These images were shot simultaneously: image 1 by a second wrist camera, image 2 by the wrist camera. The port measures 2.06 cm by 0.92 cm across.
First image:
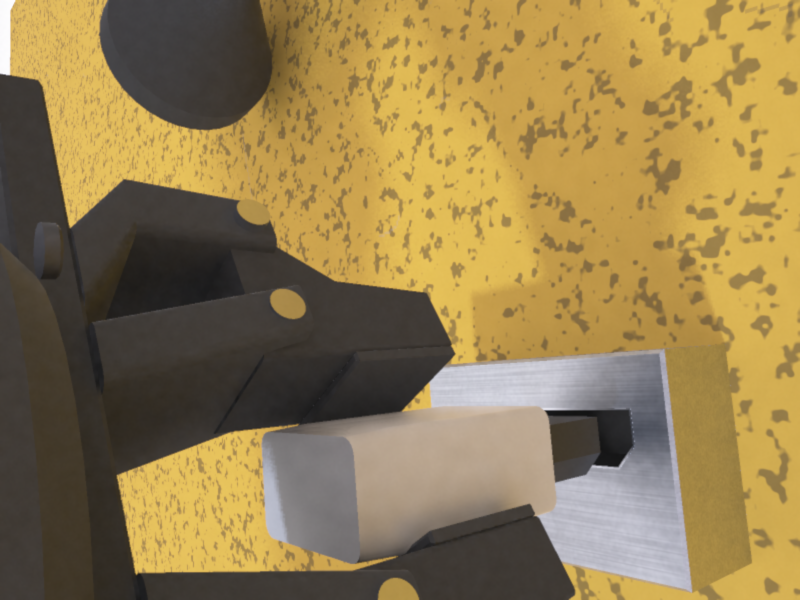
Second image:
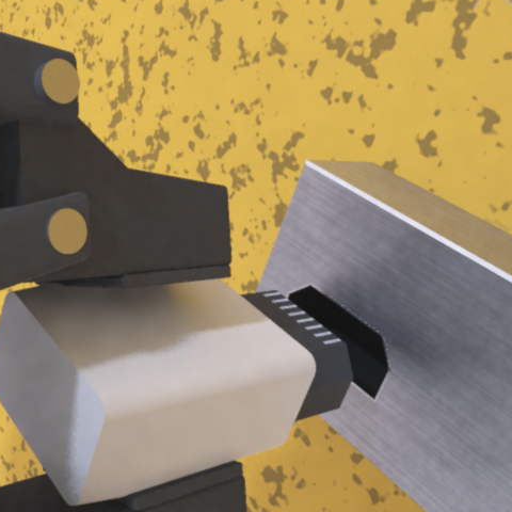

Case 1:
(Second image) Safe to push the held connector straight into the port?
Yes. It's lined up and straight, so push it straight in.
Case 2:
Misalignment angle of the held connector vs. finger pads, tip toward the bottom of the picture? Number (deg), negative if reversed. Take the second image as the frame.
0
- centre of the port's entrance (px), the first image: (579, 437)
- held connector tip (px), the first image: (548, 443)
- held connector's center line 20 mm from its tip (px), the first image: (457, 461)
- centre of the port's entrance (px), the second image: (333, 334)
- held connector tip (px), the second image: (300, 340)
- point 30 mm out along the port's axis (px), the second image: (192, 362)
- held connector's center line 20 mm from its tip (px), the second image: (202, 359)
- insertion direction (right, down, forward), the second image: [0.79, 0.00, 0.61]
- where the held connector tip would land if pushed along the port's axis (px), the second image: (333, 333)
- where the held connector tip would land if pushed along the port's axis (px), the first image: (580, 437)
